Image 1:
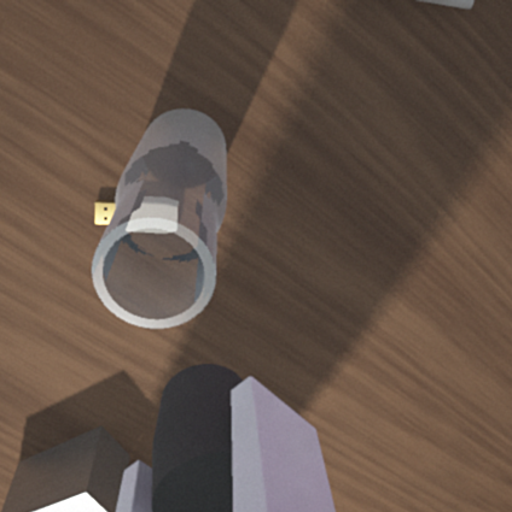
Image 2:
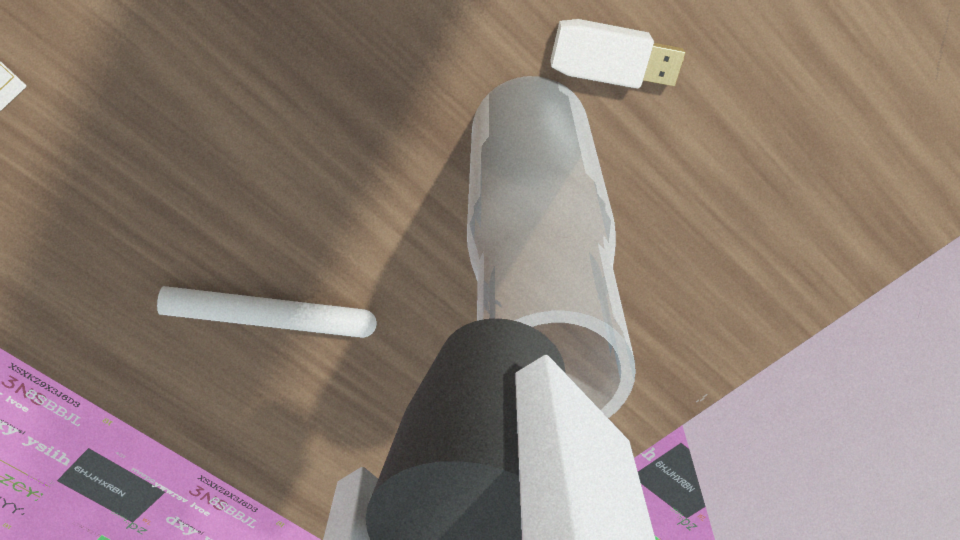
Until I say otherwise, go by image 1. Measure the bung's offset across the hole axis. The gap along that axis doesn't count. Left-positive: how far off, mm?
-17.8 mm

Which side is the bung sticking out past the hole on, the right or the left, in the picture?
right

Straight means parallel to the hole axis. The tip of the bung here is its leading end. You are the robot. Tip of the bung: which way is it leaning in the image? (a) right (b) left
b

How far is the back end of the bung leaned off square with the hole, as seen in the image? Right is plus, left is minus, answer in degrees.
7°

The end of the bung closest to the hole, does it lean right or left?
It leans left.

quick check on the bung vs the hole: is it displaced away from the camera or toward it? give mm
away from the camera, 19.8 mm

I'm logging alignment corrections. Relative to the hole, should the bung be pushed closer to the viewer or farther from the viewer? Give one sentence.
It should be pushed closer to the viewer.

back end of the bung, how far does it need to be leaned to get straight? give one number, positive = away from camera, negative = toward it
+3°

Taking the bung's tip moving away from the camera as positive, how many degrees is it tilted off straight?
3°
